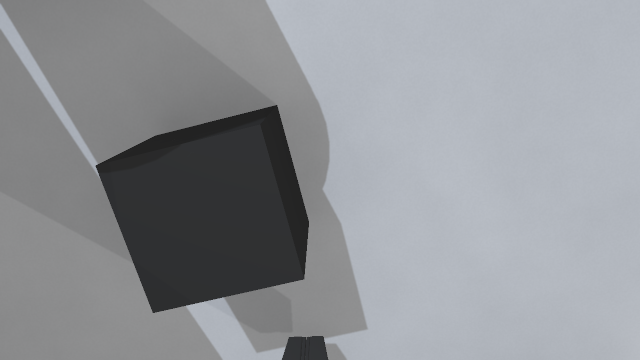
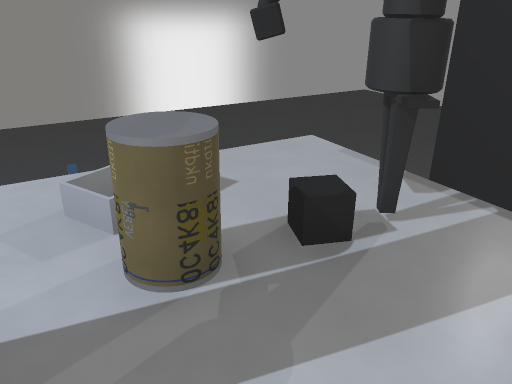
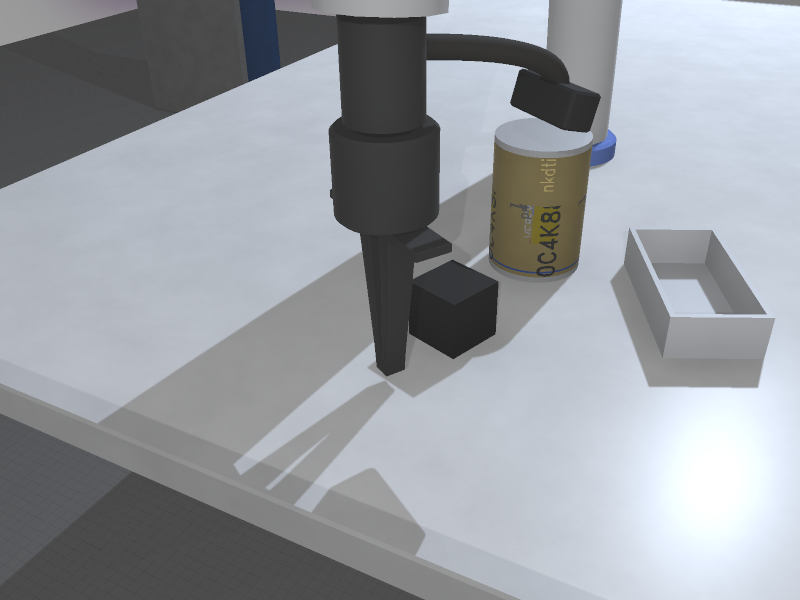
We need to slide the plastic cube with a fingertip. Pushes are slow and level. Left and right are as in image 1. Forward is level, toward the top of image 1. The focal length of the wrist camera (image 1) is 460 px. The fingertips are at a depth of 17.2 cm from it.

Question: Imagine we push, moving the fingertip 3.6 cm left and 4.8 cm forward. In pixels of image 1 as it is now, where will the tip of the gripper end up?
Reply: [201, 233]

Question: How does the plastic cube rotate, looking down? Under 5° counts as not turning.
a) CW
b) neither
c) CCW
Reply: a
